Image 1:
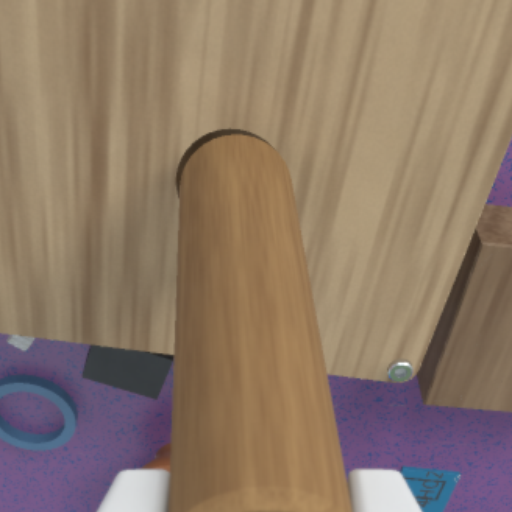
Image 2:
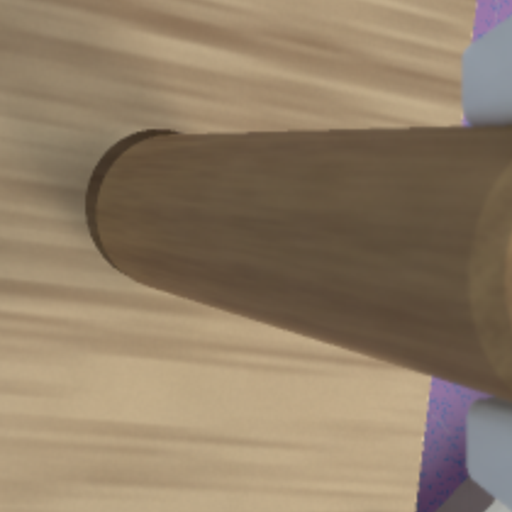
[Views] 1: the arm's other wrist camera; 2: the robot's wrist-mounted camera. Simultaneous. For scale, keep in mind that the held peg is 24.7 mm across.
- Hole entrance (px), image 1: [232, 185]
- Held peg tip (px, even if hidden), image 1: [235, 187]
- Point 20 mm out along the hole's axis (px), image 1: [229, 231]
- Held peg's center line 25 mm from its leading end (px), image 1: [240, 245]
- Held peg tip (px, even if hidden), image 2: [166, 211]
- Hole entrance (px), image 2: [160, 206]
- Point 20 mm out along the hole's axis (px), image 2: [206, 204]
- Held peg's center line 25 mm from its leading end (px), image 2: [228, 220]
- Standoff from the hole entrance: 2 mm
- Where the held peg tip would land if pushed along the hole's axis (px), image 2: [163, 211]
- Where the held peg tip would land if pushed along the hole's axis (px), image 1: [236, 183]

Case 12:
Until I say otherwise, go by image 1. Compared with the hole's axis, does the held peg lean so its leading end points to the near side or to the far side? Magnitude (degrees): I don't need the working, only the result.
Far side, 1 degree

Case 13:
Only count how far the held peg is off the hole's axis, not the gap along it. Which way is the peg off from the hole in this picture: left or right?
right

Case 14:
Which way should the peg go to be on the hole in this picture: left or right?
left

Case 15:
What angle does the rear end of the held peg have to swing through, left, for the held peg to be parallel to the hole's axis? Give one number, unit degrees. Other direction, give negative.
3

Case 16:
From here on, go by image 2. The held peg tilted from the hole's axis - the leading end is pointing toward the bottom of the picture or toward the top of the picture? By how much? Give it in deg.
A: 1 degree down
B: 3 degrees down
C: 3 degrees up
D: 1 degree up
C
